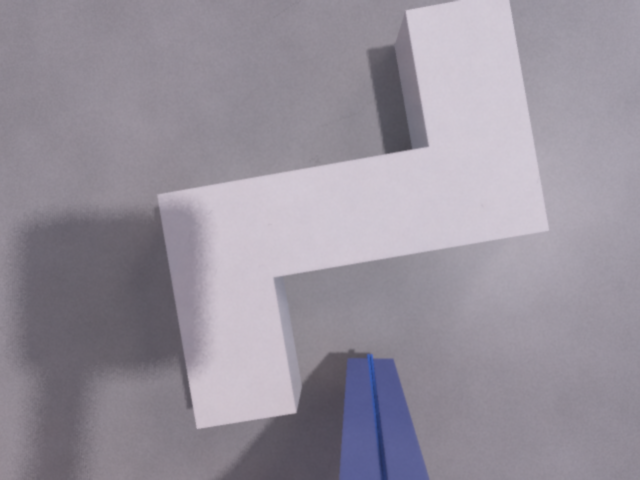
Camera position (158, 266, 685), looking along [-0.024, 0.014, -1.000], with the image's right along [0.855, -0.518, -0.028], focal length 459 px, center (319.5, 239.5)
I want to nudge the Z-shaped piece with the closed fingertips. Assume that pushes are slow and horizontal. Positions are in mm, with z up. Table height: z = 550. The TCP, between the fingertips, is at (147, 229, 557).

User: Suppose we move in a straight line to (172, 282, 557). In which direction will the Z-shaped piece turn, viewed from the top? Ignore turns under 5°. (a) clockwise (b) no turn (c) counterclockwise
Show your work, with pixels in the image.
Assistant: The push goes from (368, 375) to (345, 166).
In the image, it goes mostly up.
The center of mass is at (349, 214).
The push's line passes through the center of mass.
Pushing up, through the center of mass, slides it with almost no turn.
Answer: b

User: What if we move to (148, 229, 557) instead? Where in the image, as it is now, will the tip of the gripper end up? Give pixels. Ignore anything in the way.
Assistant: (371, 374)

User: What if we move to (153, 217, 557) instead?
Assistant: (408, 400)

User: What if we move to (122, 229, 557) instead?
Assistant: (290, 422)

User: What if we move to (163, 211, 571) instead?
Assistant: (466, 420)
